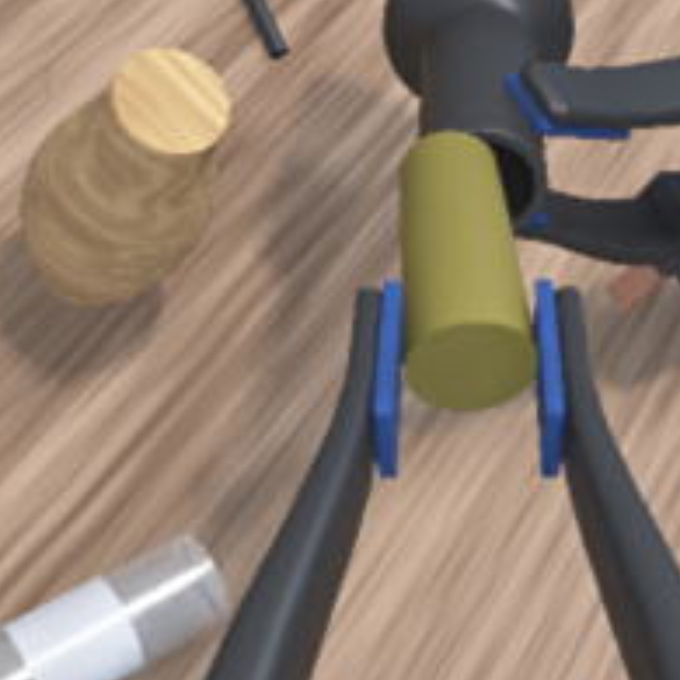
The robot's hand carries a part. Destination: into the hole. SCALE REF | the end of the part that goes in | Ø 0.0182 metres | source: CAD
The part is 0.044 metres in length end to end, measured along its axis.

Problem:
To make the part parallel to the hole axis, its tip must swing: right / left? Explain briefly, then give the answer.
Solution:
Tip at (447, 170)
30 mm back along its center line: (463, 296)
If it were straight, that would be at (445, 284)
The difference has a component of 18.0 px right
At about 6.71 px/mm, that's 18.0 / 6.71 = 2.7 mm
Its back end leans asin(2.7 / 30) = 5° that way, so its tip points left
So: right

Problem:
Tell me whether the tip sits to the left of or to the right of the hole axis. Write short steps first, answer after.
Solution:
Tip at (447, 170), hole at (481, 187)
Gap along the axis ≈ 2.0 mm
Pushed straight in, it lands at (447, 163)
Its miss has a component of 33.8 px left
Scale that way ≈ 5.83 px/mm
Offset = 33.8 / 5.83 = 5.8 mm
So: left

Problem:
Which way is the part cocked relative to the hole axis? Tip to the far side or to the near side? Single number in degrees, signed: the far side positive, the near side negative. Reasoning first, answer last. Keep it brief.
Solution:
If it were straight, the part would be seen about 34° from end-on
It's seen about 39° from end-on
Its back end leans 39 - 34 = 5° to the far side, so its tip points to the near side
So: -5

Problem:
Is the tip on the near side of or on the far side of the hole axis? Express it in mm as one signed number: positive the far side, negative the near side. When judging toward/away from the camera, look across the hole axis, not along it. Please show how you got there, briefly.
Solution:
Tip at (447, 170), hole at (481, 187)
Gap along the axis ≈ 2.0 mm
Pushed straight in, it lands at (447, 163)
Its miss has a component of 23.2 px to the near side
Scale that way ≈ 4.84 px/mm
Offset = 23.2 / 4.84 = 4.8 mm
So: -4.8
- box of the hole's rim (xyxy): [427, 140, 535, 230]
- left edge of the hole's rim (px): (427, 186)
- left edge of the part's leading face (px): (399, 172)
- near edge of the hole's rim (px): (482, 140)
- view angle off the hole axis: 35 deg
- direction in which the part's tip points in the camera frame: [-0.11, -0.71, 0.70]
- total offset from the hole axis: 7.5 mm
